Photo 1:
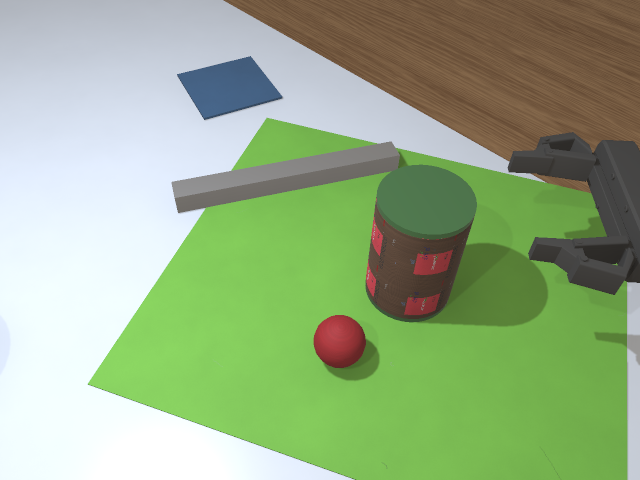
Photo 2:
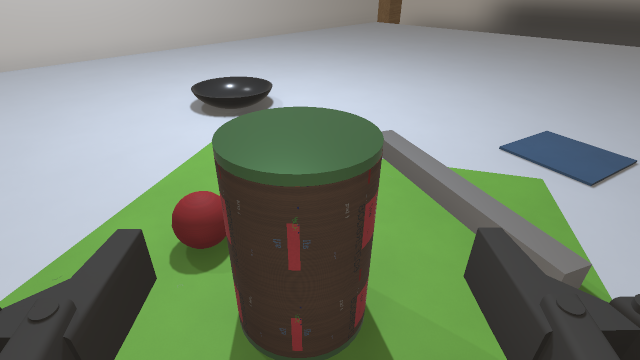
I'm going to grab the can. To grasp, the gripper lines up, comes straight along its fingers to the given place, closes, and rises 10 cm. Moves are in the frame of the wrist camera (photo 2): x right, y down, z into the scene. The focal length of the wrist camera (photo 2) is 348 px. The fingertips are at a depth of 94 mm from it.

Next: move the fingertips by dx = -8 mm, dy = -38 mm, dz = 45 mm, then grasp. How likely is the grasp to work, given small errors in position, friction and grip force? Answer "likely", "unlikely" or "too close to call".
too close to call
